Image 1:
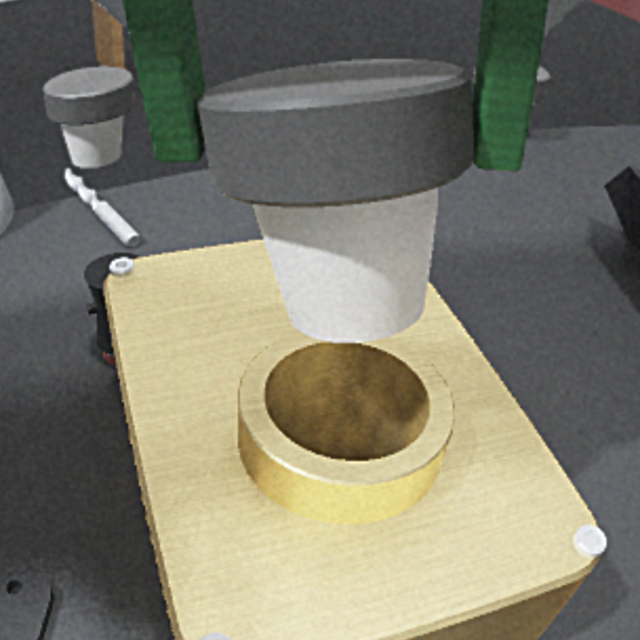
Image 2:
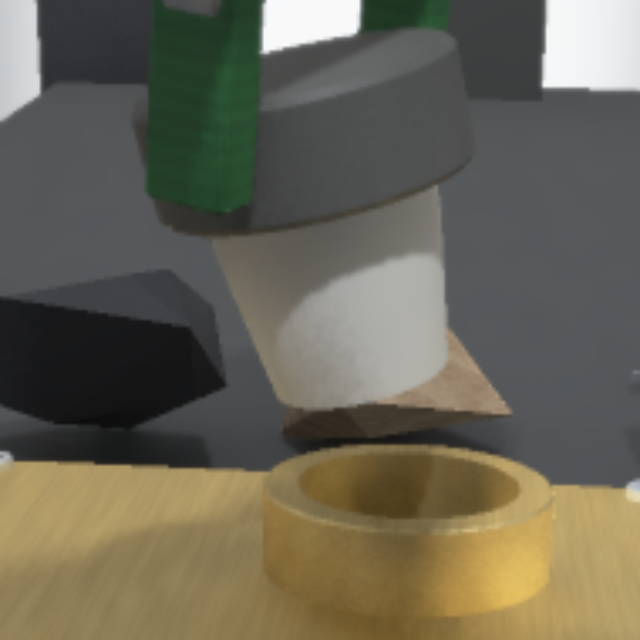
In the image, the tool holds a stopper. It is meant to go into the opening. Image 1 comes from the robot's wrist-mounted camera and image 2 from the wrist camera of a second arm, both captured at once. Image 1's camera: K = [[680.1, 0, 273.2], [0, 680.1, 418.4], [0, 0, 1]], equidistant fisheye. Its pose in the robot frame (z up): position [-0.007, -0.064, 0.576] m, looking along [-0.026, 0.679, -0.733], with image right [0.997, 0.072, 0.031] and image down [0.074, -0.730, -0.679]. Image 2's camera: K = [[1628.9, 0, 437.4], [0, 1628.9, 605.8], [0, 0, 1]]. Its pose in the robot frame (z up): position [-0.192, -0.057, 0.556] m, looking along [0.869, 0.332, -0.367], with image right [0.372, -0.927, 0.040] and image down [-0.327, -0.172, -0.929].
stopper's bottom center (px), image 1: (356, 308)
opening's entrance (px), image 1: (347, 396)
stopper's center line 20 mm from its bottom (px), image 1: (346, 198)
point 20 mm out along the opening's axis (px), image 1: (361, 307)
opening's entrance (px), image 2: (409, 483)
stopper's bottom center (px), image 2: (361, 373)
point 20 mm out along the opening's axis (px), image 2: (414, 337)
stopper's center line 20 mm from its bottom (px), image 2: (327, 227)
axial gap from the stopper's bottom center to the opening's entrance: 14 mm
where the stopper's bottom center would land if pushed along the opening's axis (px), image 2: (359, 475)
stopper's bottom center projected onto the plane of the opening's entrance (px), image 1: (348, 368)
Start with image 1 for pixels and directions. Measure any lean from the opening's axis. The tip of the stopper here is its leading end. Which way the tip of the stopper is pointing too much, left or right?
It points too much to the right.
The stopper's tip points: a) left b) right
b
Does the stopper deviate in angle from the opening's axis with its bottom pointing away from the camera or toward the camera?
toward
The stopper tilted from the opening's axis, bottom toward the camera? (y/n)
yes
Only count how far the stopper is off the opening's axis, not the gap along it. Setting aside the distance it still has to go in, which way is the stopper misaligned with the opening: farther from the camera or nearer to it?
Farther
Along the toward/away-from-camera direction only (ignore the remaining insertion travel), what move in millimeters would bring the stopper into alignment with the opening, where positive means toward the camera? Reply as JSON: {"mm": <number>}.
{"mm": 7}
